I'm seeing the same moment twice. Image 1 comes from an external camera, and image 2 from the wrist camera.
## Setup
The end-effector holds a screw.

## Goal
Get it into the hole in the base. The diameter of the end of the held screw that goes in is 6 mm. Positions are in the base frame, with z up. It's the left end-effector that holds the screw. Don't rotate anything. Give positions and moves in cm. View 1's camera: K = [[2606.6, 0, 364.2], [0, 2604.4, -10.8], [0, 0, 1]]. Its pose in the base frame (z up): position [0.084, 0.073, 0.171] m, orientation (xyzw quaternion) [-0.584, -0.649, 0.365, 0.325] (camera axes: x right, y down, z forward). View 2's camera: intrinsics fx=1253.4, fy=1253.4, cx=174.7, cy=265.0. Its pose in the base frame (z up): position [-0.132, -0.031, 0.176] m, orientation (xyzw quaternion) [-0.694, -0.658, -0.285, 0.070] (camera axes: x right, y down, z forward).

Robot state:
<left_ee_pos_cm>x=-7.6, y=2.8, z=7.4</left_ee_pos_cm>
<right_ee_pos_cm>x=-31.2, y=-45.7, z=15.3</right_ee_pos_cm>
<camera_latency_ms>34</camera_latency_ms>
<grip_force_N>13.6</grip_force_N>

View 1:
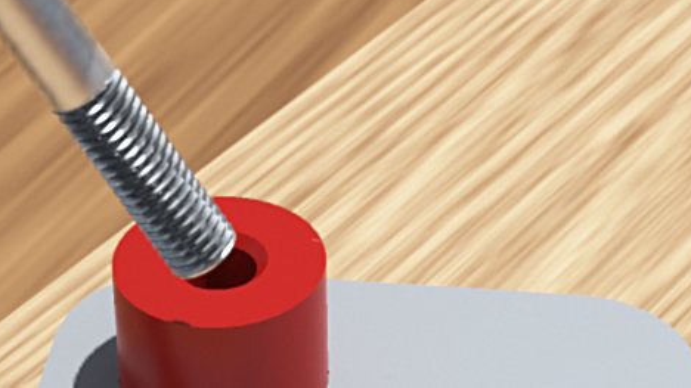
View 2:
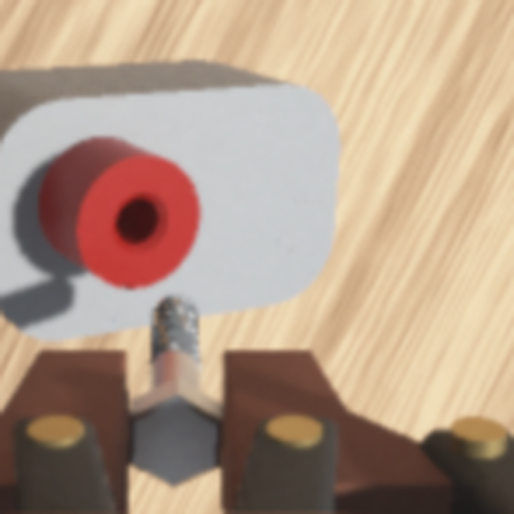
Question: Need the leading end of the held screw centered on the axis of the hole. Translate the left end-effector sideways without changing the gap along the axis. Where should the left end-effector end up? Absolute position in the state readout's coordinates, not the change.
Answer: x=-8.6, y=2.7, z=7.4
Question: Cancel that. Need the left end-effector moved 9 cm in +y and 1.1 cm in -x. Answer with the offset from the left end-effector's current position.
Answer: x=-1.1, y=9.0, z=0.0
